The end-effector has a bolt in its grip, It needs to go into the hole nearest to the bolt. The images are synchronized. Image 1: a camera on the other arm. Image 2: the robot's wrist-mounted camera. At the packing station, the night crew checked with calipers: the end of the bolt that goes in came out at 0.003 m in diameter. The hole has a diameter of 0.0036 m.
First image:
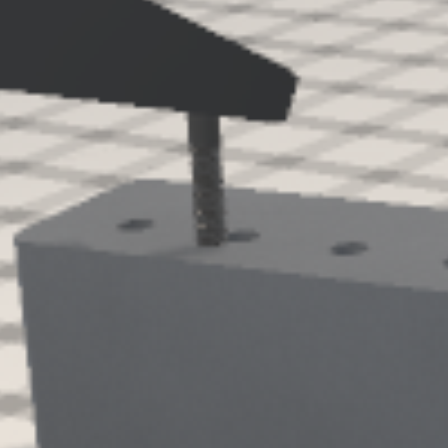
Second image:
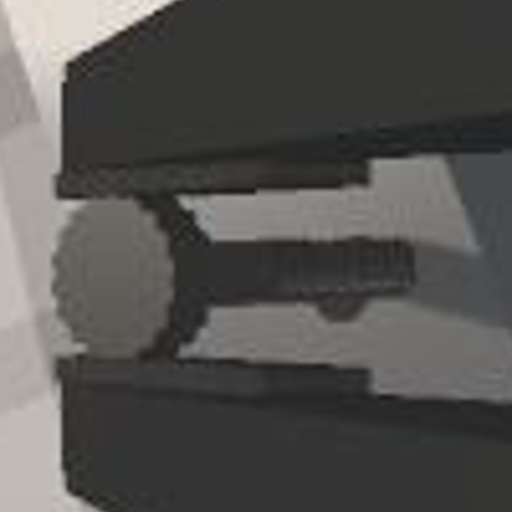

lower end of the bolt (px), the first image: (212, 242)
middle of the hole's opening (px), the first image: (240, 236)
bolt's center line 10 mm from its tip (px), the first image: (204, 133)
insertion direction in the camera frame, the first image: [0.08, 0.97, 0.22]
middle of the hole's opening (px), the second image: (340, 284)
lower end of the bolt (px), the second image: (393, 267)
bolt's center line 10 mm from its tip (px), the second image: (242, 273)
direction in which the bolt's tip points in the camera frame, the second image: [0.82, -0.03, 0.57]
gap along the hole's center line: 0.4 mm
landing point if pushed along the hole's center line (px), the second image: (399, 267)
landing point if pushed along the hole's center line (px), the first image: (212, 246)
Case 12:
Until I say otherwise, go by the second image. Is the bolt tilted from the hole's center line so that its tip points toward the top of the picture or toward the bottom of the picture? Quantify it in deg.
1° up
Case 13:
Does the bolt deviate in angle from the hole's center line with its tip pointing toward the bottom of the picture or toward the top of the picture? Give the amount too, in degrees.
1° up
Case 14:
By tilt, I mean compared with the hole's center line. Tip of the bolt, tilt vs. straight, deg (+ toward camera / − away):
2°
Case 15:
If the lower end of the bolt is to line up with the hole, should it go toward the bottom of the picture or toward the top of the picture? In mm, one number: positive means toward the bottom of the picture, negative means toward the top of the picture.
+0.8
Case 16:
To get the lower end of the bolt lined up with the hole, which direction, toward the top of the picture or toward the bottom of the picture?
down
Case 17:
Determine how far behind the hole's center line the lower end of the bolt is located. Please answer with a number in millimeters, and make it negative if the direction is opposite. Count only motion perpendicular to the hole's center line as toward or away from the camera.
-3.3
